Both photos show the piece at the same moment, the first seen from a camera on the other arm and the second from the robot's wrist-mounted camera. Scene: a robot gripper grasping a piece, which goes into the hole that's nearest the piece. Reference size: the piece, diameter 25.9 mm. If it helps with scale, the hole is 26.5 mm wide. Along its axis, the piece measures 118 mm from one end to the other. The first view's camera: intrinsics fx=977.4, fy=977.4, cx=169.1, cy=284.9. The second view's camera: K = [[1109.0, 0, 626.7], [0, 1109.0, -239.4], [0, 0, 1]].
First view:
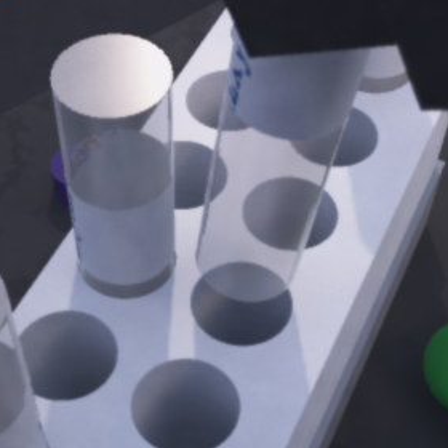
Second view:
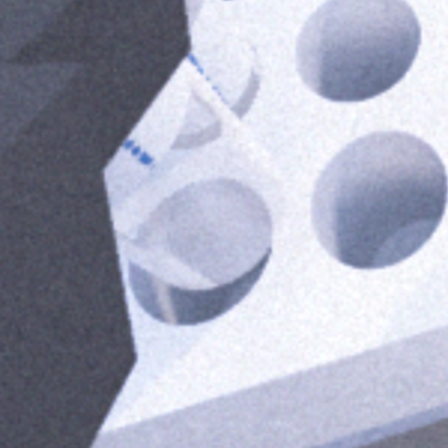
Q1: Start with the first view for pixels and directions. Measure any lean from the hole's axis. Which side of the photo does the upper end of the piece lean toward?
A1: The right.

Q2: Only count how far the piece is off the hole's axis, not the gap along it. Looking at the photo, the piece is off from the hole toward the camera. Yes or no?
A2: No
